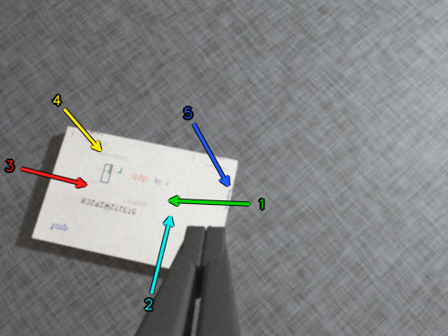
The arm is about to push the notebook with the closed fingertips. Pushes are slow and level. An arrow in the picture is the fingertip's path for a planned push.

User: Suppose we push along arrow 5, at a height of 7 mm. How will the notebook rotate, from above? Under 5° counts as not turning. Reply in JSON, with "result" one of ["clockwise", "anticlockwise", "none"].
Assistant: {"result": "clockwise"}
